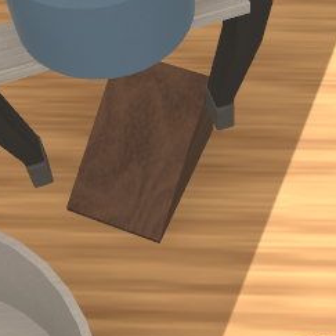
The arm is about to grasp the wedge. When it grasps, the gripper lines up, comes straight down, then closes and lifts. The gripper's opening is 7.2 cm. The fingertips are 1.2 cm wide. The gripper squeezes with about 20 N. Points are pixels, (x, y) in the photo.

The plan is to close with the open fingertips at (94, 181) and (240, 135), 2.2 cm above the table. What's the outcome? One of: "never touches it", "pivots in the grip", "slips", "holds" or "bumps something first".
slips
